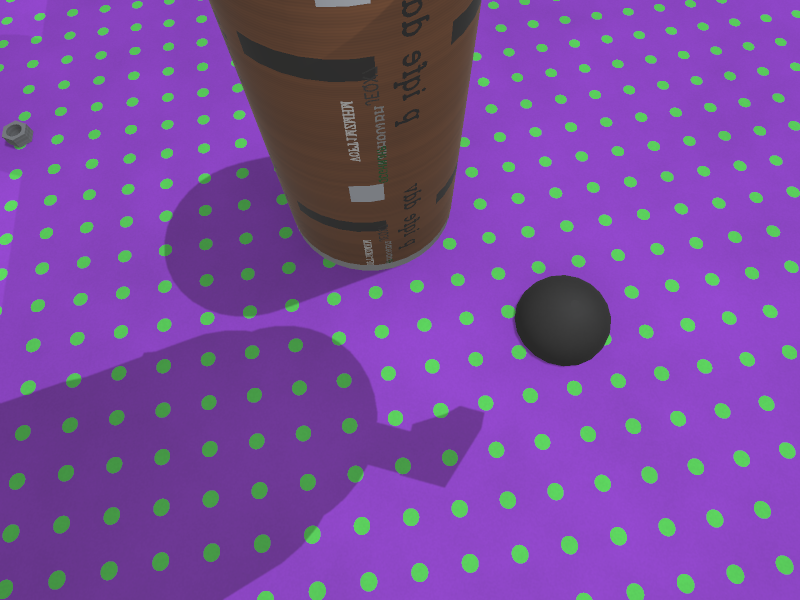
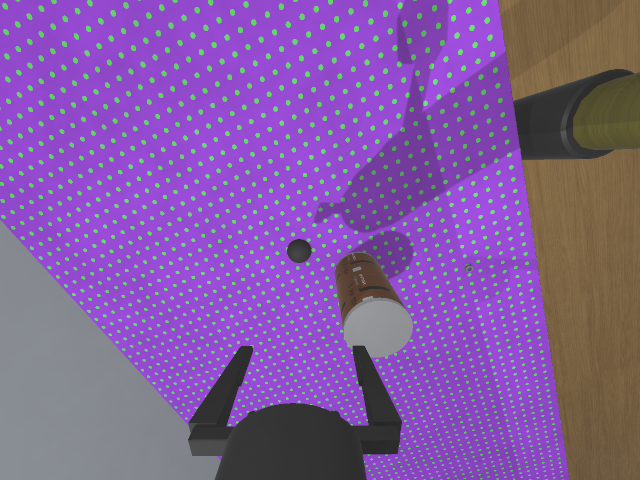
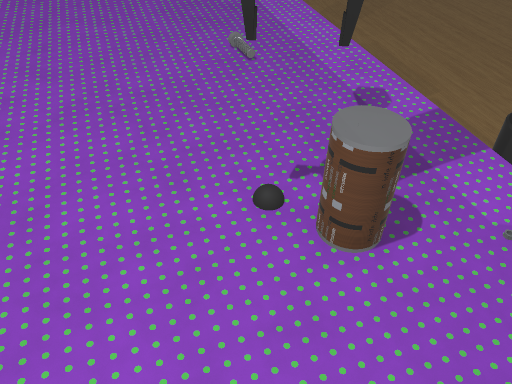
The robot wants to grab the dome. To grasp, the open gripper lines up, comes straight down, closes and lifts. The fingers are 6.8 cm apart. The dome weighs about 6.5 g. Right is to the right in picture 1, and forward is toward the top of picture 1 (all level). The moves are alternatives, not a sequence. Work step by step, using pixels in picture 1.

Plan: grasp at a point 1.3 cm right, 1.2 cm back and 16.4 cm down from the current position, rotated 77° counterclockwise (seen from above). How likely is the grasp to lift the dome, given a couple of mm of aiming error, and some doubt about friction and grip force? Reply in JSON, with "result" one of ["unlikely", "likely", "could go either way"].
Open fingertips: [530, 409] and [601, 247]
Their height above the table: 1.2 cm
Way in: clear.
The fingers overlap it by 0.6 cm from their tips.
They meet a corner or a slope.
That's too steep for friction to hold.
Answer: {"result": "unlikely"}

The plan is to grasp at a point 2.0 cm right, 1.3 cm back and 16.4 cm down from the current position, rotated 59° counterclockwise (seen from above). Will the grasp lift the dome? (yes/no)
Open fingertips: [526, 395] and [646, 264]
Their height above the table: 1.2 cm
Way in: clear.
The fingers overlap it by 0.4 cm from their tips.
They meet a corner or a slope.
That's too steep for friction to hold.
Answer: no
